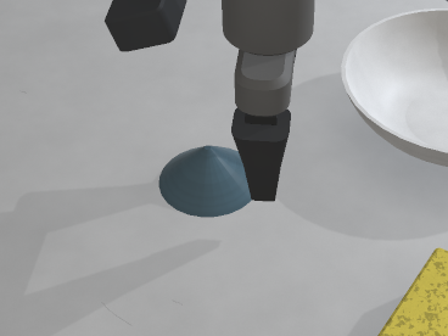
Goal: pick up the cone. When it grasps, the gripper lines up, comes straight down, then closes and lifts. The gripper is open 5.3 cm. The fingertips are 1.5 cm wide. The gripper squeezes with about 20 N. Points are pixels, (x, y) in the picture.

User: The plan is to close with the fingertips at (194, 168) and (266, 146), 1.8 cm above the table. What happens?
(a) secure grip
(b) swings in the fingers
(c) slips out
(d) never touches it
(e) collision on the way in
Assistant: e
